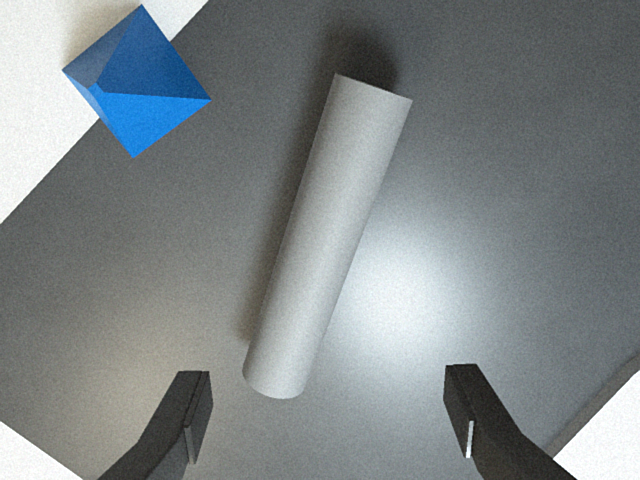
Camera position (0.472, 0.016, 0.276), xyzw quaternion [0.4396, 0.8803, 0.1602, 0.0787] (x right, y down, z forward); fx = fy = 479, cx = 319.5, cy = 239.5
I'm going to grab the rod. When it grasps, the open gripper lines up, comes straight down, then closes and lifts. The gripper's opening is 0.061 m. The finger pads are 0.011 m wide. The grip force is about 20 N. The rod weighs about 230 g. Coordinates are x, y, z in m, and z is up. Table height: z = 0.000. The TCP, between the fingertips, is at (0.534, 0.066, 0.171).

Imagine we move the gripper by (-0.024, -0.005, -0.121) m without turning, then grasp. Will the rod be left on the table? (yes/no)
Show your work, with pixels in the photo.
Open fingertips: (282, 189) and (408, 185)
Their height above the table: 0.050 m
Way in: clear.
Between the pads: nothing. They close 0.008 m short of it.
Answer: yes

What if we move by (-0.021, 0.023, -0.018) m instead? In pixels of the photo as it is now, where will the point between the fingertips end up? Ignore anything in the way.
(430, 336)

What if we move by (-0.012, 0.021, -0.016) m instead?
(406, 357)

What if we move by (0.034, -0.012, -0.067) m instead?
(250, 322)

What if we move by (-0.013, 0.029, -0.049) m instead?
(410, 316)
